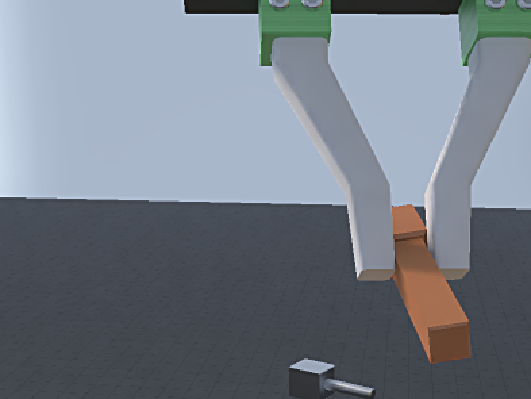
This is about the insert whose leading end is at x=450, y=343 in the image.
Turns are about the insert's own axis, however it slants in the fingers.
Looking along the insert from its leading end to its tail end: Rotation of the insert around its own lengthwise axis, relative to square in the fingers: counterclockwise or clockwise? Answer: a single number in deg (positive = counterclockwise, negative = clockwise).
9
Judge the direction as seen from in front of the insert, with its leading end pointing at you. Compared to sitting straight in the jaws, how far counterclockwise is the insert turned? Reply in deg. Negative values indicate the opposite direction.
9
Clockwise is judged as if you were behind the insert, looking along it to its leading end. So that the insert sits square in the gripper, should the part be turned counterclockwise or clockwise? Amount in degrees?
Counterclockwise, 9°
